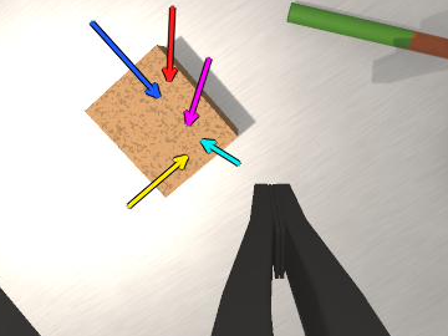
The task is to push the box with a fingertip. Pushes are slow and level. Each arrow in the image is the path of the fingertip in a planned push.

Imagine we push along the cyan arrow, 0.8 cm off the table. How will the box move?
It slides along with almost no turn.
